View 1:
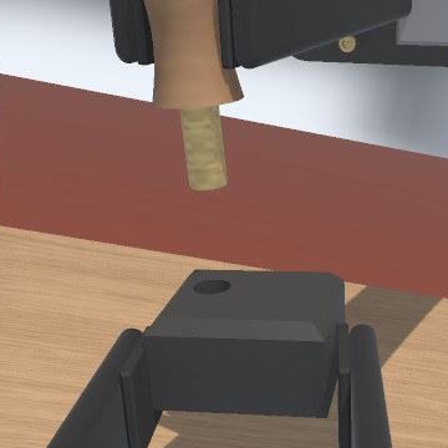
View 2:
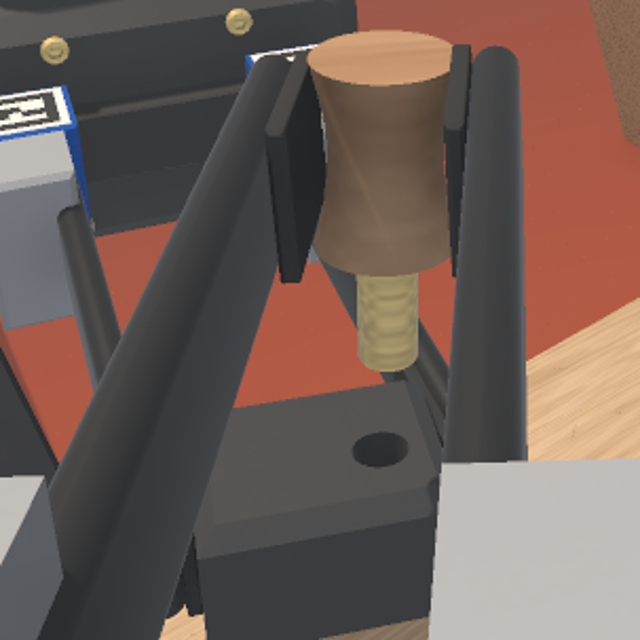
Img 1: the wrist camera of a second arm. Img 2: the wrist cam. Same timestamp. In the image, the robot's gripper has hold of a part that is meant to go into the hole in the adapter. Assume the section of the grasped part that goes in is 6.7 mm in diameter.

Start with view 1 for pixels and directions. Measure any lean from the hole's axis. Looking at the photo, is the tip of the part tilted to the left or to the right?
To the right.

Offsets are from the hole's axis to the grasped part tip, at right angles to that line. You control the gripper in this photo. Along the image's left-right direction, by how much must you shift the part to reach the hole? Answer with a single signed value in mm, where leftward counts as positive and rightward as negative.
+1 mm

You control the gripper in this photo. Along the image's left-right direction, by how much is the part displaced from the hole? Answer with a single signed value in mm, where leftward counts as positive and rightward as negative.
-1 mm

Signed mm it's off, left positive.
-1 mm

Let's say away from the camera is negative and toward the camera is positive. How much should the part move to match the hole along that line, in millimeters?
+6 mm
